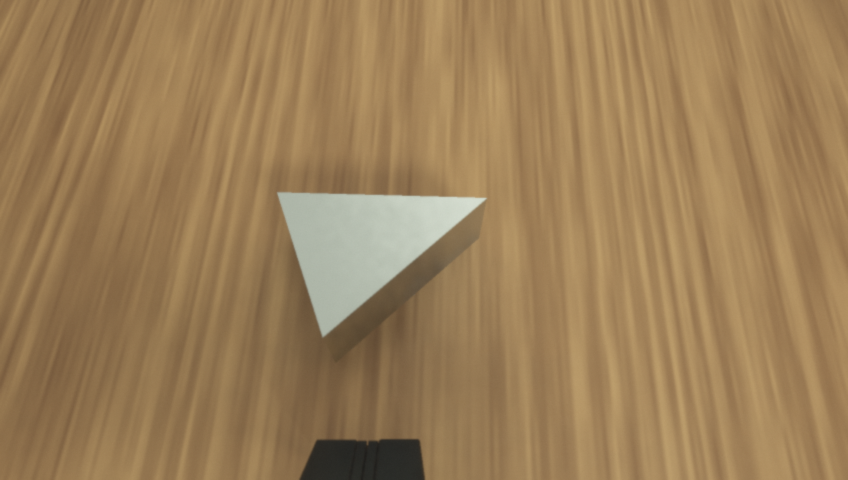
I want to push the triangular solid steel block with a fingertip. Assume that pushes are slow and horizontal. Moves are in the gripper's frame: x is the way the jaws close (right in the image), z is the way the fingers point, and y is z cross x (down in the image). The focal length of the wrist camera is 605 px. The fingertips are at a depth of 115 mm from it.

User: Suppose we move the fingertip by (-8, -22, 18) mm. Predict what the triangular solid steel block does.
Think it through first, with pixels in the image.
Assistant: The push goes from (368, 465) to (336, 320).
In the image, it goes mostly up.
The center of mass is at (367, 258).
The push's line passes left of the center of mass.
Pushing up, left of the center of mass, turns it clockwise.
Answer: It slides, and turns clockwise by about 15° (seen from above).
